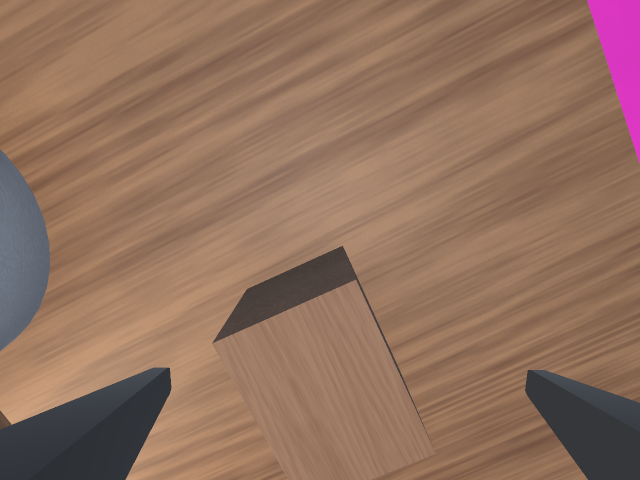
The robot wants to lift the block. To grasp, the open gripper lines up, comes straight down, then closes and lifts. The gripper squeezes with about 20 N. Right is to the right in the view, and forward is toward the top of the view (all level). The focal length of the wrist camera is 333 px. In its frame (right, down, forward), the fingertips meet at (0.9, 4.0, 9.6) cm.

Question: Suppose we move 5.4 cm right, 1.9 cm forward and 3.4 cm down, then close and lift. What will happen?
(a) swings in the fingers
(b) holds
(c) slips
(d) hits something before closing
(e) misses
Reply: d
